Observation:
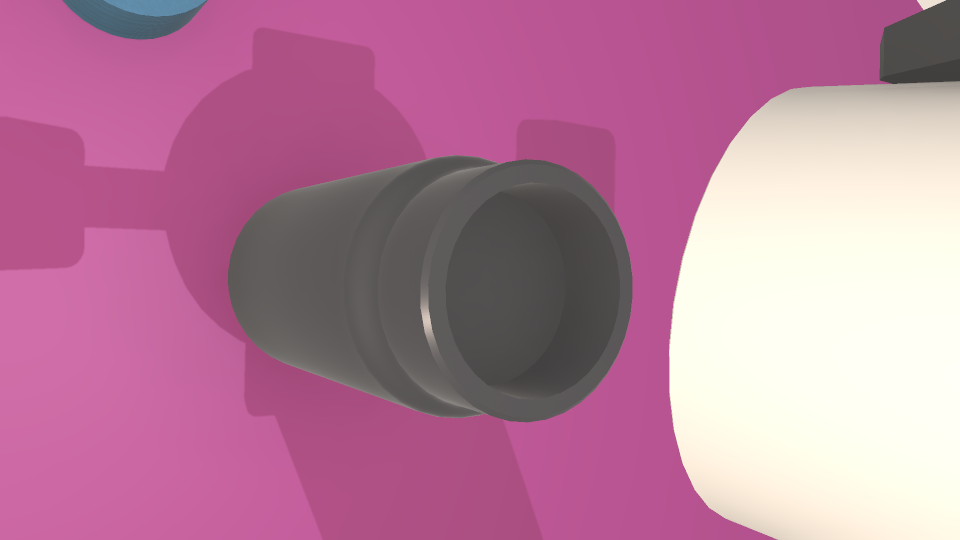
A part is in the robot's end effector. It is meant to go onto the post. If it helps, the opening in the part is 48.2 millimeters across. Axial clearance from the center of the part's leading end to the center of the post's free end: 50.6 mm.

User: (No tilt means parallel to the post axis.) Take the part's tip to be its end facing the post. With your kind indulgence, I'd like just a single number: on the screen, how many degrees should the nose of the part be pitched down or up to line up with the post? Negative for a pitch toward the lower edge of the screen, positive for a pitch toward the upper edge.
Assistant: -6°
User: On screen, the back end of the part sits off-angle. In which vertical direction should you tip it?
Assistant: Up
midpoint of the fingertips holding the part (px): (892, 334)
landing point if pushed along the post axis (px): (539, 292)
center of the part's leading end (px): (790, 308)
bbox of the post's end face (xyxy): [428, 164, 632, 417]
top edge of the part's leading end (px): (824, 92)
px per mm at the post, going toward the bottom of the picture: 5.6
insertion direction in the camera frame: [-0.53, -0.01, 0.85]
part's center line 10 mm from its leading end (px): (877, 323)
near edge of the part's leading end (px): (671, 306)
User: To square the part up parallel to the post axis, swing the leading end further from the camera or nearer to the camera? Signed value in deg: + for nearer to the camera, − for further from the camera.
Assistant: -11
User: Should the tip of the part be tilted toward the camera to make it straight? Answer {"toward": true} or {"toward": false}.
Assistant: {"toward": false}
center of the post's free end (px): (539, 290)
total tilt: 13°
